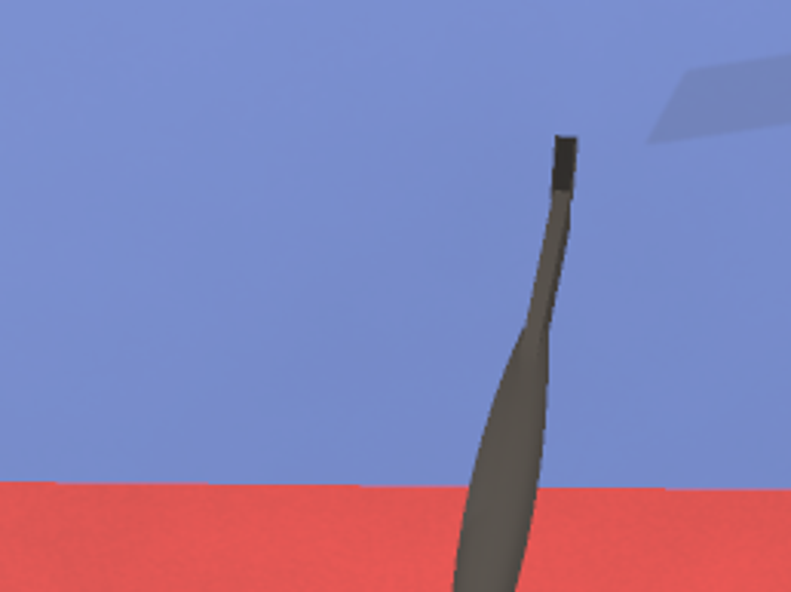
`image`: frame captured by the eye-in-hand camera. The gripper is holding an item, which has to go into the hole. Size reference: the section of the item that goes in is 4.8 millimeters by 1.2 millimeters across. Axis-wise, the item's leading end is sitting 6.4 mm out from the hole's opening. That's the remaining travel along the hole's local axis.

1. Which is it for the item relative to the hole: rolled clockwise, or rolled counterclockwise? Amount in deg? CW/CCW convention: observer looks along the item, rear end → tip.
Counterclockwise, 2.7°
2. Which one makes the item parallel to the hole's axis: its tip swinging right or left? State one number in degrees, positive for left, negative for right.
17.4
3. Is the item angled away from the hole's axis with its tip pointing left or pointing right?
Right
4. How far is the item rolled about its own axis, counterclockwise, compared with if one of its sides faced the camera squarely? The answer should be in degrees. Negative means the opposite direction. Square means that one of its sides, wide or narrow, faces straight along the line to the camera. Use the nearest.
6.2
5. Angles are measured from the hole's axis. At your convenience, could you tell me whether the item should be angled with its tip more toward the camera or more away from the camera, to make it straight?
Away
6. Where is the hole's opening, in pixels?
[564, 169]
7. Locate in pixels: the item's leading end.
[562, 209]
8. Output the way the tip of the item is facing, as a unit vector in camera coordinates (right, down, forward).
[0.18, -0.91, 0.37]
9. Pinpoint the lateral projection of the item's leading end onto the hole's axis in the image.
[571, 214]
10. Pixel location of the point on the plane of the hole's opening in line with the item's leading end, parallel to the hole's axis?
[555, 163]
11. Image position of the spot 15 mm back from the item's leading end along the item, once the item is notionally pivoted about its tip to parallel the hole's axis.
[580, 329]
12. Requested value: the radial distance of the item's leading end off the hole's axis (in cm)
0.1 cm
